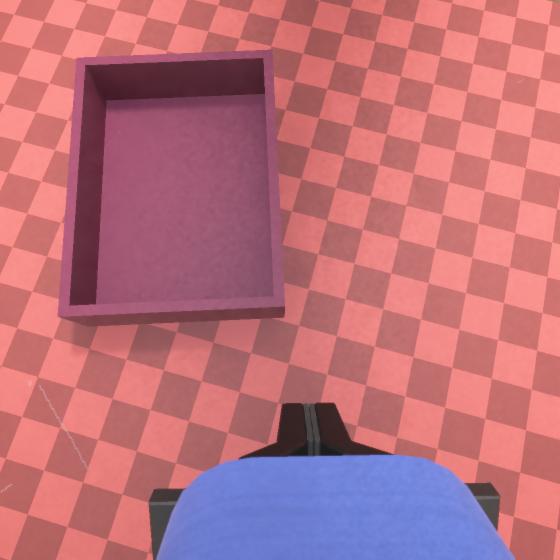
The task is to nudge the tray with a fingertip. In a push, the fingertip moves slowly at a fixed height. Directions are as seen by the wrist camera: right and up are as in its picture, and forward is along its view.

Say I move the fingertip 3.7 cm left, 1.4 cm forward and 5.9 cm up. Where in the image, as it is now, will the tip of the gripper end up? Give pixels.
[214, 267]

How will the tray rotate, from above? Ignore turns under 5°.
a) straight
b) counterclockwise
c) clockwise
a

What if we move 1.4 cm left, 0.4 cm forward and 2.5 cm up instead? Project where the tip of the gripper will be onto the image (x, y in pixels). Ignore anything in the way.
[270, 356]

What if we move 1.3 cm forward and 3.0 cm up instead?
[306, 341]

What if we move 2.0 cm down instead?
[308, 478]

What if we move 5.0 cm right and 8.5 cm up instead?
[441, 196]
